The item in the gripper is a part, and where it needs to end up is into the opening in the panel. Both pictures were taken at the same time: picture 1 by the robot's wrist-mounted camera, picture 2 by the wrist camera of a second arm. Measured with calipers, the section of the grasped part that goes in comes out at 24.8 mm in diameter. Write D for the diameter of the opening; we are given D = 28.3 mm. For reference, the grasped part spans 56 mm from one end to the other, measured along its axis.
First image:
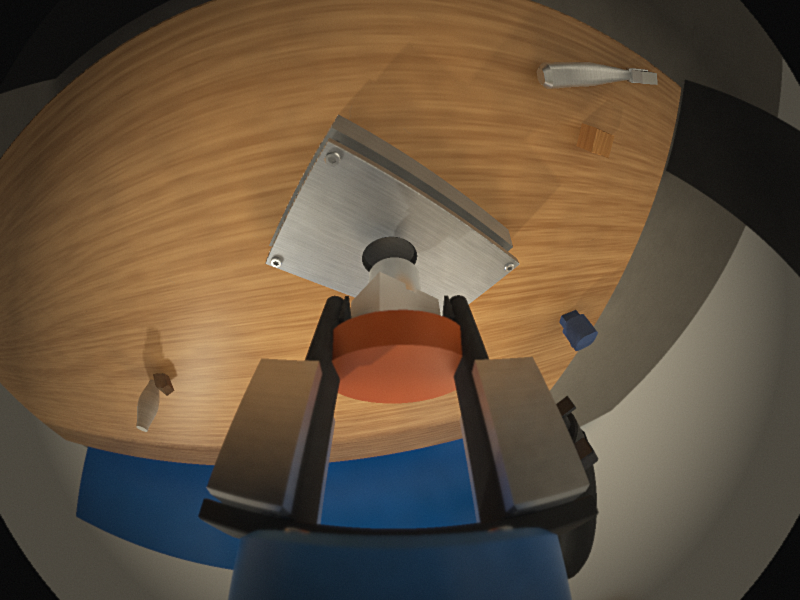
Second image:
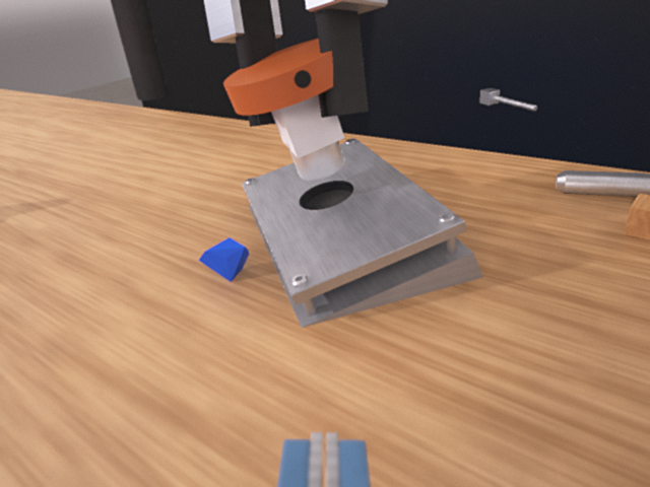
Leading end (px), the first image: (393, 274)
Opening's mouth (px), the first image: (389, 258)
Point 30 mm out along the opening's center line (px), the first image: (394, 301)
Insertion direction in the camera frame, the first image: [-0.09, -0.77, 0.63]
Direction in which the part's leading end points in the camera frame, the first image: [-0.04, -0.78, 0.62]
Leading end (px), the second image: (322, 168)
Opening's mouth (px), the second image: (326, 194)
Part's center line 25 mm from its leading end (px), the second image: (306, 123)
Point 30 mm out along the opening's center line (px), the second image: (309, 142)
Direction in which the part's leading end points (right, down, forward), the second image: [0.32, 0.80, 0.51]
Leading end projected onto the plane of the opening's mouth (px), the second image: (329, 192)
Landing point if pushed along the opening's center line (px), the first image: (391, 255)

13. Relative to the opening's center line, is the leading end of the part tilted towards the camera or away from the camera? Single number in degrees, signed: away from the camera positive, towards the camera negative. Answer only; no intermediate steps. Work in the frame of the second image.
-1

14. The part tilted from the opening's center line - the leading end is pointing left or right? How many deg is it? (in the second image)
3 deg right

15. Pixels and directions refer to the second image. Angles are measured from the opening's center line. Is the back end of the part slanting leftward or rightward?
It slants leftward.
